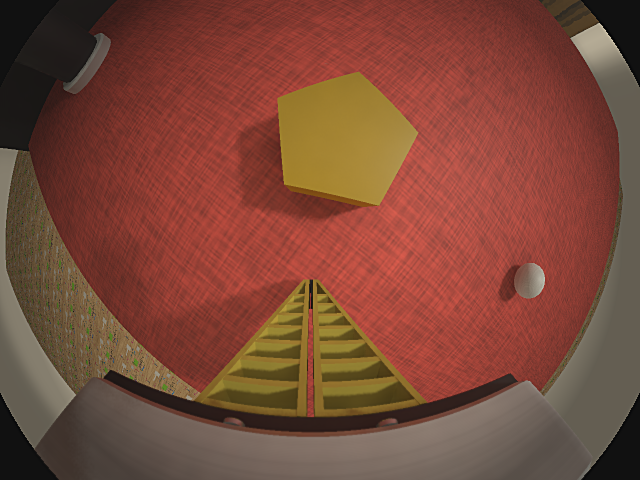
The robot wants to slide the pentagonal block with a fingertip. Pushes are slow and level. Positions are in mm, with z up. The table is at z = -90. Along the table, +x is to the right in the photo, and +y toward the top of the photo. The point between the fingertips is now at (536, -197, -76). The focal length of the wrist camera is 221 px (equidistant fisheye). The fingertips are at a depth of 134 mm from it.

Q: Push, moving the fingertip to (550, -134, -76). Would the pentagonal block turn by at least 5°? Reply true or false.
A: false
